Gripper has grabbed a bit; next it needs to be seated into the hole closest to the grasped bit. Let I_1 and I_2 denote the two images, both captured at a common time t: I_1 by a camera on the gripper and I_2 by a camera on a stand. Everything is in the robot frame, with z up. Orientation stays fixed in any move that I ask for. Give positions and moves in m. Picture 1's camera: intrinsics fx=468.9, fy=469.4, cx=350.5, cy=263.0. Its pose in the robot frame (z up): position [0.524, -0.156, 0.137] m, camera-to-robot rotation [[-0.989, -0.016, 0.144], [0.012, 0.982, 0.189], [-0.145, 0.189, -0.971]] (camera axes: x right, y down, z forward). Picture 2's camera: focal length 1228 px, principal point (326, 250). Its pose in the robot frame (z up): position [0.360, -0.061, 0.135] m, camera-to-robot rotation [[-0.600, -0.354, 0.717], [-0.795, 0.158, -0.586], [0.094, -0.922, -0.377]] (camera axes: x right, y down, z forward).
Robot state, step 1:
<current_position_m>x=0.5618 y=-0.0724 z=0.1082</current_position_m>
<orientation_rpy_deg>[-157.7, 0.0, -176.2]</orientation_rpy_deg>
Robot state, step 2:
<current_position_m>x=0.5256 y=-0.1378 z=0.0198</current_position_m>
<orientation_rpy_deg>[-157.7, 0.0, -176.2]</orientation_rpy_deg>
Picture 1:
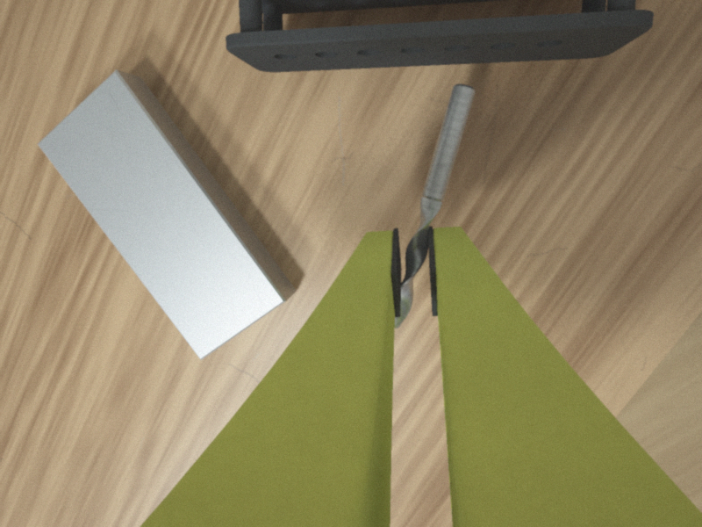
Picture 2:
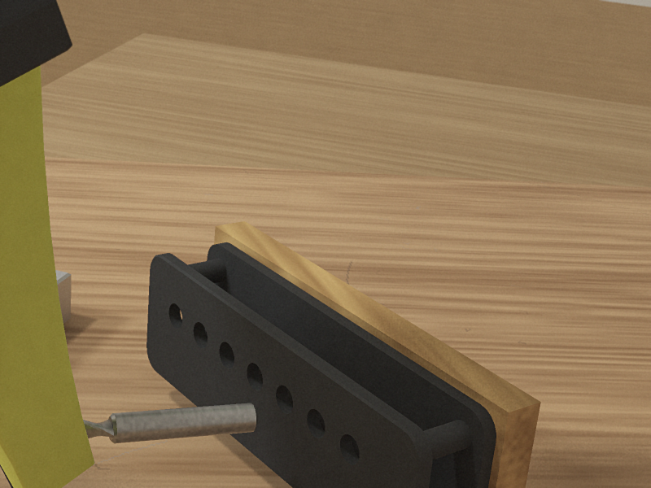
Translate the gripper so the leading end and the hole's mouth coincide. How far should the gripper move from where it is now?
x=0.0021 y=-0.0081 z=0.0004

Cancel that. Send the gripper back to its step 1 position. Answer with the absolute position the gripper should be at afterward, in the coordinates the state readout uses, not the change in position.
x=0.5618 y=-0.0724 z=0.1082

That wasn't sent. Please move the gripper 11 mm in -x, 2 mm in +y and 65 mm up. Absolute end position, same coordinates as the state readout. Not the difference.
x=0.5146 y=-0.1358 z=0.0848
